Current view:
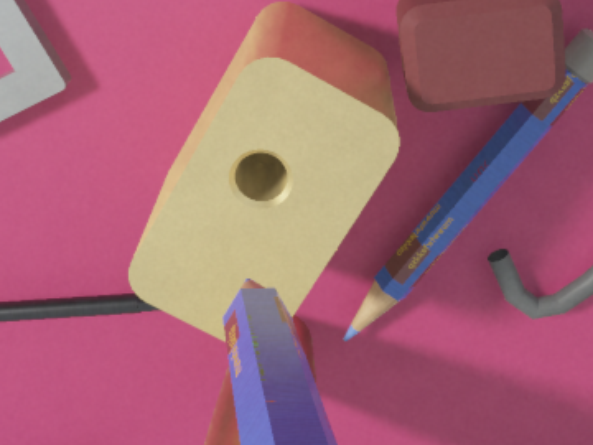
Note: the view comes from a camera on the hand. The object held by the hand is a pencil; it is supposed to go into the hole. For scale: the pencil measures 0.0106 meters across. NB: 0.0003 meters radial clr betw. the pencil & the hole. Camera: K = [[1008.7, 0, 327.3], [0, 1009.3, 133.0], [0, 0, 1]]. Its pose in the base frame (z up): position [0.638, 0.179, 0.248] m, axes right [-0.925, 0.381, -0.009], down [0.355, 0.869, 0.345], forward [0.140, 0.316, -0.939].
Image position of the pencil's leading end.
[248, 281]
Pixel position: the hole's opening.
[260, 179]
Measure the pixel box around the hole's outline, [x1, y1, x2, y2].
[234, 154, 287, 203]
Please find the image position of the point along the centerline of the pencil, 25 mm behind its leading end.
[259, 326]
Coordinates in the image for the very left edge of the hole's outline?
[234, 174]
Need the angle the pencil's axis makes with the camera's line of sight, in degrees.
16.0
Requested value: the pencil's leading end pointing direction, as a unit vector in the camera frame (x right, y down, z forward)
[-0.15, -0.13, 0.98]
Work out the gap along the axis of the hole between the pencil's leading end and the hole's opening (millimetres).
42
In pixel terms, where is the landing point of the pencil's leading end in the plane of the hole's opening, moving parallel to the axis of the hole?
[264, 186]
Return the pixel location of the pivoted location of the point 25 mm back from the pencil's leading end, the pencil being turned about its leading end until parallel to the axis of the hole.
[234, 361]
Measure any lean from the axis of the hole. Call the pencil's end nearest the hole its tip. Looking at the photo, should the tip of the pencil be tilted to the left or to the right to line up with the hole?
To the right.
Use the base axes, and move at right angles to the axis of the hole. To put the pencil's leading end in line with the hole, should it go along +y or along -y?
-y
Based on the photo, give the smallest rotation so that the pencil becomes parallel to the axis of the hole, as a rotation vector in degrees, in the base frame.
[-8, 13, 0]
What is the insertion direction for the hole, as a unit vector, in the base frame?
[0.00, 0.00, -1.00]
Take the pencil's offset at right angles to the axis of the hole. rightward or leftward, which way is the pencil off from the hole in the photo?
rightward
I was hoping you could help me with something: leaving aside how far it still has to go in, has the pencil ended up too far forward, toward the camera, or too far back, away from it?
back
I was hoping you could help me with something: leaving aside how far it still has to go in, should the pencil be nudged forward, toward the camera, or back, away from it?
forward
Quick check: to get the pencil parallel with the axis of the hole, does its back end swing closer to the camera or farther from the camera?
farther
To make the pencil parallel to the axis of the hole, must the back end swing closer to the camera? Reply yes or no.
no
